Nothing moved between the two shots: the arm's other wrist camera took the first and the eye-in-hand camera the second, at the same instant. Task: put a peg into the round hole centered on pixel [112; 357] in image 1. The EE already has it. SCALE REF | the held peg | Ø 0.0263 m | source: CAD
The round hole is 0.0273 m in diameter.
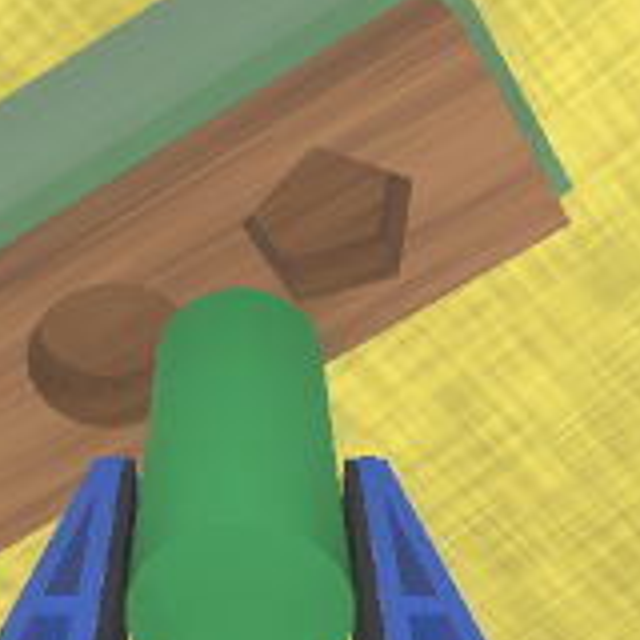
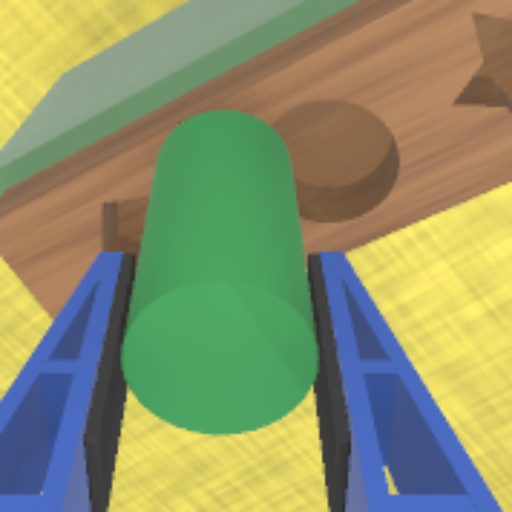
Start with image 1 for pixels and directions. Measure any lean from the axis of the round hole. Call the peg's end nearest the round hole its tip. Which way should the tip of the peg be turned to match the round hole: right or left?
Left
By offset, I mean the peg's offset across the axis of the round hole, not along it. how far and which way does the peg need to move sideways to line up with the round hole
20.1 mm left
